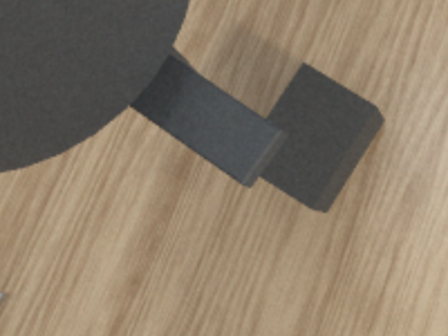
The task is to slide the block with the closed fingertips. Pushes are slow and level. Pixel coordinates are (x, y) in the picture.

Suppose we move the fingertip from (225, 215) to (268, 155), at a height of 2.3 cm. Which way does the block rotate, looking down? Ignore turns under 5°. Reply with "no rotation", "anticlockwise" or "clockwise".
clockwise
